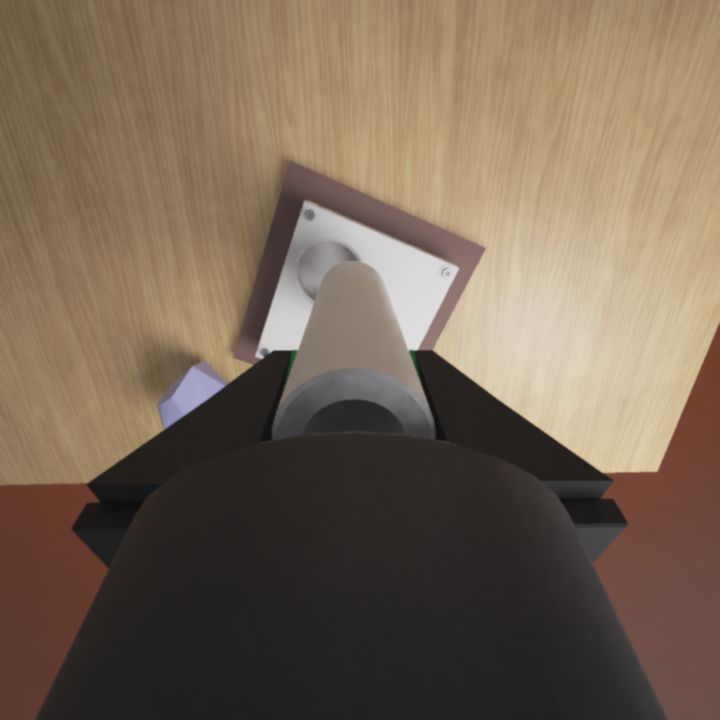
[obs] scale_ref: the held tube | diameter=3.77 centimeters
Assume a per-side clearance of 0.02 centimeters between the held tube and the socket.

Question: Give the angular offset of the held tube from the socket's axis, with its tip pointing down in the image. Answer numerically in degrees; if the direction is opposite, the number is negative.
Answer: 0
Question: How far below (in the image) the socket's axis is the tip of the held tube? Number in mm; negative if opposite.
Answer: 7.9
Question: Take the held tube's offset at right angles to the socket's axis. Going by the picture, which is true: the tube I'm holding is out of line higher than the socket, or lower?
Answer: lower
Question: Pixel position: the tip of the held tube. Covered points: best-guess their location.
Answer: (352, 295)
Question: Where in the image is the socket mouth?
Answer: (328, 274)
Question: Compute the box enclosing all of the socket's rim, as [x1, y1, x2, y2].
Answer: [296, 241, 360, 305]
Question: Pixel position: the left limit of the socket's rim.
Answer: (296, 274)
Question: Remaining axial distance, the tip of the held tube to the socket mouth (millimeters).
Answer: Hard to tell when looking along the axis: probably 0 to 22 mm. A side view would settle it.
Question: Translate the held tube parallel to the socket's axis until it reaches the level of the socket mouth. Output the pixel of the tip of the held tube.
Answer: (352, 287)
